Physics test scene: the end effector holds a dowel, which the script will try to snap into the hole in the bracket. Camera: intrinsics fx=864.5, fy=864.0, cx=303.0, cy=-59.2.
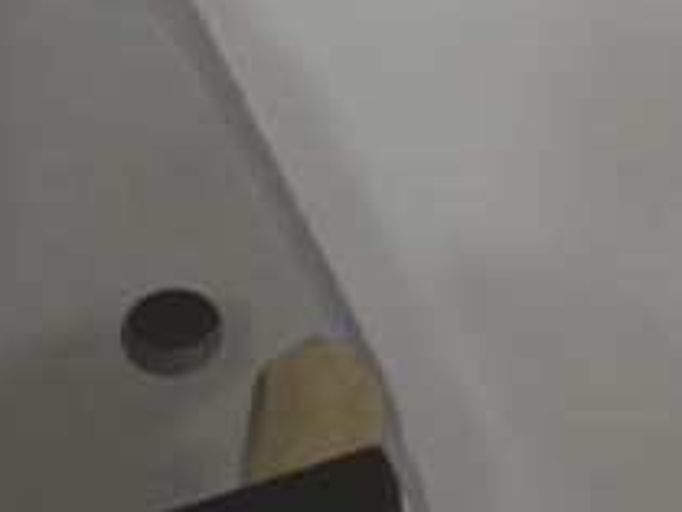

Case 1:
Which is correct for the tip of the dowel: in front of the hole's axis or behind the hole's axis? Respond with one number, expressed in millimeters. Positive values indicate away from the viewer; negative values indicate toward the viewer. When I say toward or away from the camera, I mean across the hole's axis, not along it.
-10.7
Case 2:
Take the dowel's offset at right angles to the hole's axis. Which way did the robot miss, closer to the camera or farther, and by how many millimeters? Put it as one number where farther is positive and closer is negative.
-10.7 mm
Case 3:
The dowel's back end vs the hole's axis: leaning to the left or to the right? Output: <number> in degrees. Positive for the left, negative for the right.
11
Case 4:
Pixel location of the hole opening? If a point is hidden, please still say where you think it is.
(172, 333)
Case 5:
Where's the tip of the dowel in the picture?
(319, 347)
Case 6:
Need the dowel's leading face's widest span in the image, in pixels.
33 px
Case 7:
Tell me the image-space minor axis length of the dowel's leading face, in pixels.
28 px
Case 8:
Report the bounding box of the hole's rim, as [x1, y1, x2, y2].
[120, 288, 223, 376]
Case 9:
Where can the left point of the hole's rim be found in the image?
(120, 339)
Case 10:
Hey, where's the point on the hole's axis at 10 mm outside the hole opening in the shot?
(170, 387)
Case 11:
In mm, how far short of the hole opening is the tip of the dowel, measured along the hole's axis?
19.5 mm
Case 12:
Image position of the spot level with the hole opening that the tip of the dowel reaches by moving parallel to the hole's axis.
(298, 247)
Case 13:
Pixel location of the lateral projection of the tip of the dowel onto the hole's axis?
(168, 448)
